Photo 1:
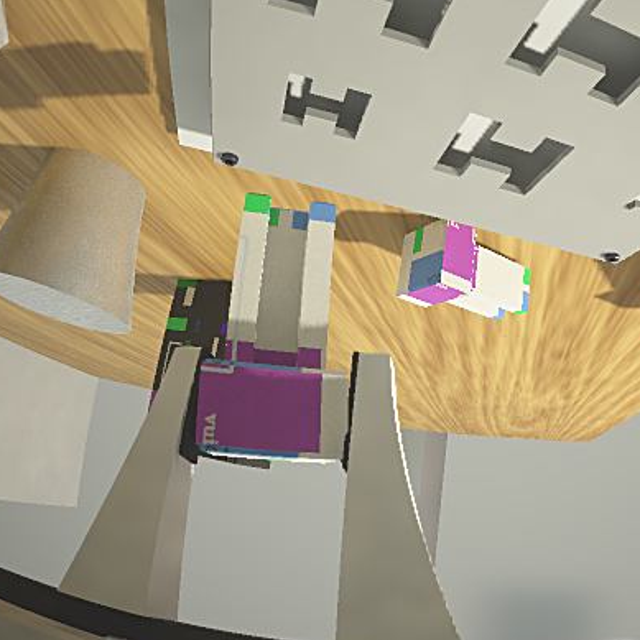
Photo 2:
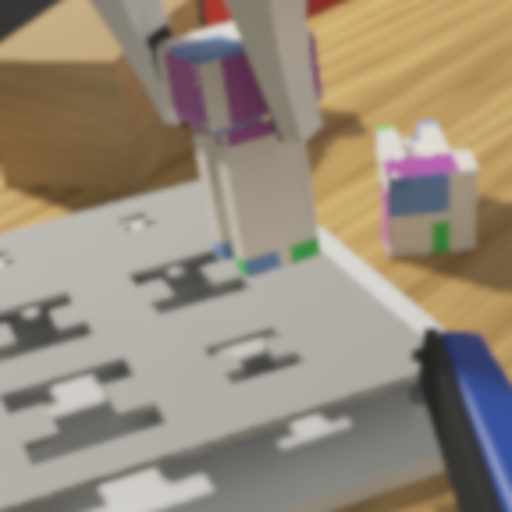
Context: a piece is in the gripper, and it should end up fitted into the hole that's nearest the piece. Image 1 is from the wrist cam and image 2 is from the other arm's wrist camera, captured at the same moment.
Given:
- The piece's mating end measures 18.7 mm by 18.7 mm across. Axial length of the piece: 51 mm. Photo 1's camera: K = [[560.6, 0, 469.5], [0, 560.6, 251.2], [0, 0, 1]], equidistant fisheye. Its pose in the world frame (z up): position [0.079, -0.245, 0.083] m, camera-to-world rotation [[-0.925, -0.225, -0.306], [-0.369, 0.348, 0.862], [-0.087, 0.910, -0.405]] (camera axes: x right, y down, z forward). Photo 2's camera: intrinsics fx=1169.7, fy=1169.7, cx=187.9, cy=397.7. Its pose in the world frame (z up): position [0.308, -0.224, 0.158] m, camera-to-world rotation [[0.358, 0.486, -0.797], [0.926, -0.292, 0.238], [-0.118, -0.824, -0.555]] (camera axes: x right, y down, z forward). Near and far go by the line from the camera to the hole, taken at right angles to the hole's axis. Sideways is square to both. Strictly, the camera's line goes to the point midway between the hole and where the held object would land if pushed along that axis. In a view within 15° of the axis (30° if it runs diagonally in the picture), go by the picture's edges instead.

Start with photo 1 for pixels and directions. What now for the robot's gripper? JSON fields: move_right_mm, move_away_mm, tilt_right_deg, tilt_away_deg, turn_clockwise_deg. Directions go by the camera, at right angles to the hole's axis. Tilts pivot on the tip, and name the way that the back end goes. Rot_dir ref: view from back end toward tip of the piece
{"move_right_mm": 1.3, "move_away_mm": -5.6, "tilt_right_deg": -6, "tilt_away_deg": 2, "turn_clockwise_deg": 1}

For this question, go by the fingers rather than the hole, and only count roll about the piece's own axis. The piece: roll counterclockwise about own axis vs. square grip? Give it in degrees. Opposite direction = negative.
-20
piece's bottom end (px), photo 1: [288, 216]
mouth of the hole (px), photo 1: [323, 108]
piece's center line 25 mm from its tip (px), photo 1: [276, 328]
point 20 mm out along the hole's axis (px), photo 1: [303, 182]
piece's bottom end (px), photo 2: [267, 256]
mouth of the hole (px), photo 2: [253, 354]
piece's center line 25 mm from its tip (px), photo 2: [250, 152]
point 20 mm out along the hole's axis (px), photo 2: [246, 282]
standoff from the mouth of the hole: 0.0260 m
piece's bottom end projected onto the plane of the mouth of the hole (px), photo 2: [276, 350]
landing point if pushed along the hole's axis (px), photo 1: [314, 119]
